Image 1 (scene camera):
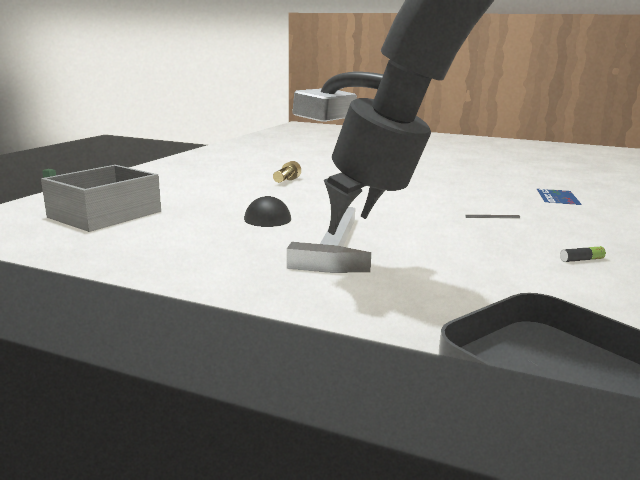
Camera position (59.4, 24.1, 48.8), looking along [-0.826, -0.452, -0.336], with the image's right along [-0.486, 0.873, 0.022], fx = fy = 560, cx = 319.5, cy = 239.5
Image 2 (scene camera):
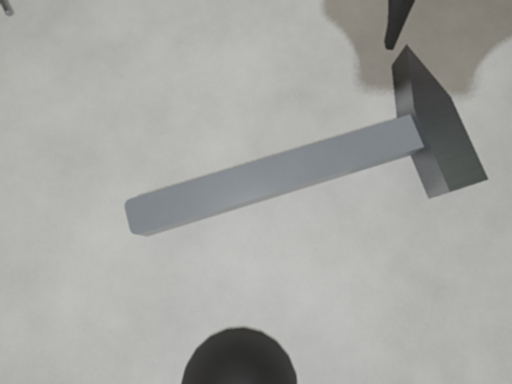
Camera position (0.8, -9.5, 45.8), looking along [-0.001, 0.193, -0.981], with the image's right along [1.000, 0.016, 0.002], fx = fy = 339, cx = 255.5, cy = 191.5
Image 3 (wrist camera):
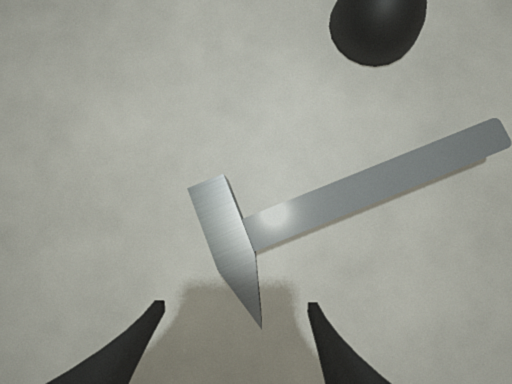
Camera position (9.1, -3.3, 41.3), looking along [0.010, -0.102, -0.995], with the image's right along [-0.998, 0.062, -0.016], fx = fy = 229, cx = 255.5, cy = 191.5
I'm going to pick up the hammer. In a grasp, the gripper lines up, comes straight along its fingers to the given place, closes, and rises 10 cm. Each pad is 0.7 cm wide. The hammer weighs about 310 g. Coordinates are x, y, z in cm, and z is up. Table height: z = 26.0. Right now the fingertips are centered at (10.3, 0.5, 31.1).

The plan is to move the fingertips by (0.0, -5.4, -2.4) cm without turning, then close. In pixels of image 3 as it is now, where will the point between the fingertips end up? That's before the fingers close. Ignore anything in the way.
(235, 188)

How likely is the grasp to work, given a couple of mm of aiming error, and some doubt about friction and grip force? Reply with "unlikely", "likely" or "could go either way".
unlikely

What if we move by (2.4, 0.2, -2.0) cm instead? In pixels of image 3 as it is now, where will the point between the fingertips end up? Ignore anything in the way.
(193, 296)

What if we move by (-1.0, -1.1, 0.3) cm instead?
(257, 281)
